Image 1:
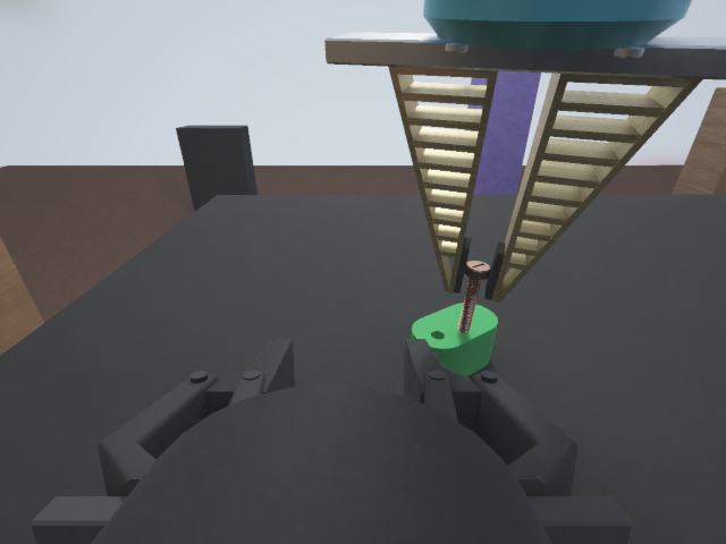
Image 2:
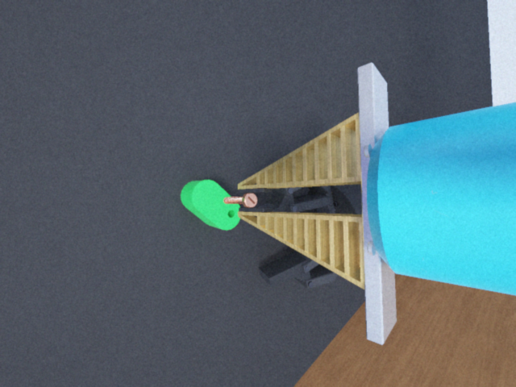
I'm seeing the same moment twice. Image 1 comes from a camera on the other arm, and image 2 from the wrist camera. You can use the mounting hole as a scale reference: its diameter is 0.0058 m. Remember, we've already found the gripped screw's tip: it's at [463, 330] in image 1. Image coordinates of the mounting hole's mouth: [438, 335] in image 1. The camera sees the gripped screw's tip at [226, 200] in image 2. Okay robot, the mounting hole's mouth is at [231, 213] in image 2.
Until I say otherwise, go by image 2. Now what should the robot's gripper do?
Tilt the gripped screw's rear end 3° toward the bottom of the picture, pivoting on its tip. Move the gripped screw 9.2 mm toward the bottom of the picture and 6.5 mm further from the camera. Then push it straight in.
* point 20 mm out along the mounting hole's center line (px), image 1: [443, 294]
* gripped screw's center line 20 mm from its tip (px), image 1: [472, 290]
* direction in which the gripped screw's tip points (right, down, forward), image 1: [-0.05, 0.88, 0.48]
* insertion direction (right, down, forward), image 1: [0.00, 0.89, 0.46]
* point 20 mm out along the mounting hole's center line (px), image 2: [246, 216]
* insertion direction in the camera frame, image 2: [-0.60, 0.00, 0.80]
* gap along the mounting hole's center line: 1.4 mm
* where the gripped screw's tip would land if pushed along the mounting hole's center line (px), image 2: [225, 200]
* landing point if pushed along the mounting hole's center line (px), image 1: [463, 332]
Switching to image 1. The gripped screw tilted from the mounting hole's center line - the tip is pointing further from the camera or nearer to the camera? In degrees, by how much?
0°
